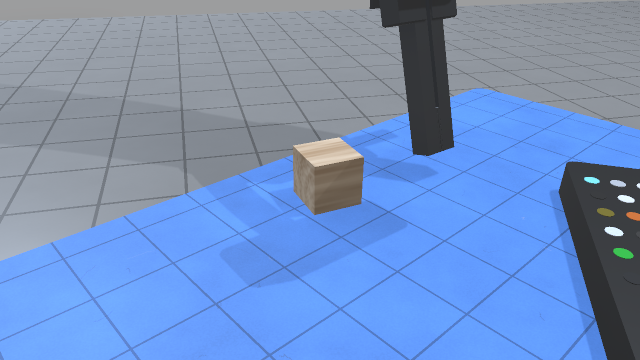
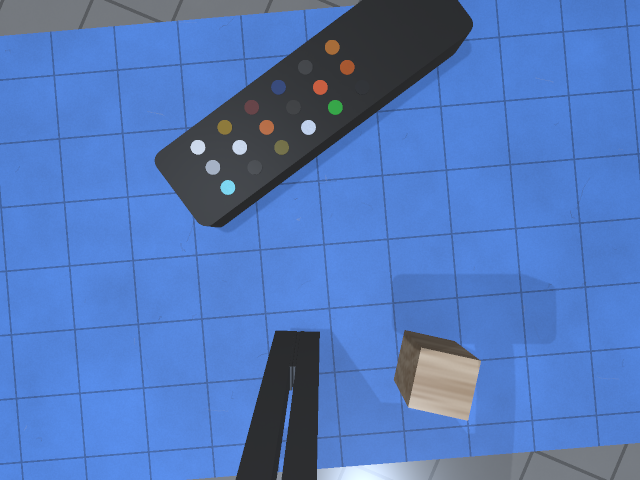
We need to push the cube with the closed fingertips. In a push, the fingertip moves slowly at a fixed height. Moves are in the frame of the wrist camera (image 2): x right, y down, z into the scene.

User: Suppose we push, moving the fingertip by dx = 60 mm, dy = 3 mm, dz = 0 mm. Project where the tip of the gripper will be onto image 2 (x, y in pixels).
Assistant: [421, 348]

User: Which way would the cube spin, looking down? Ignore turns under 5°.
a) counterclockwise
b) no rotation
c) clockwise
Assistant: c
